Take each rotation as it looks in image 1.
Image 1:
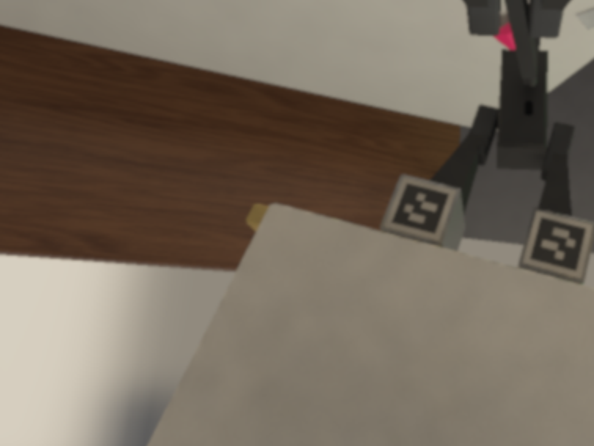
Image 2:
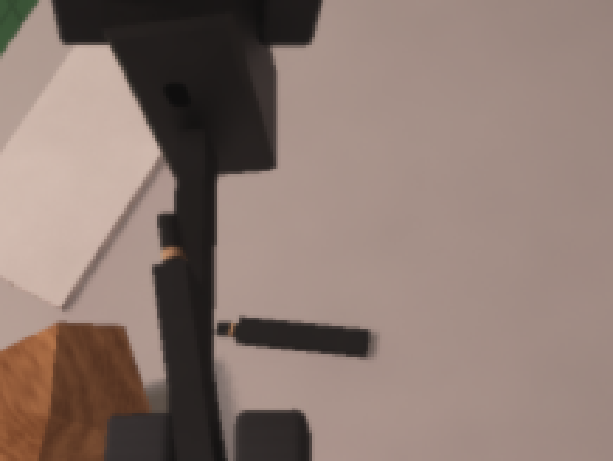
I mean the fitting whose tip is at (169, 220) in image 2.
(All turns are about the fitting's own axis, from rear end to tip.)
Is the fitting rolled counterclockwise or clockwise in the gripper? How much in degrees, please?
1.4 degrees counterclockwise
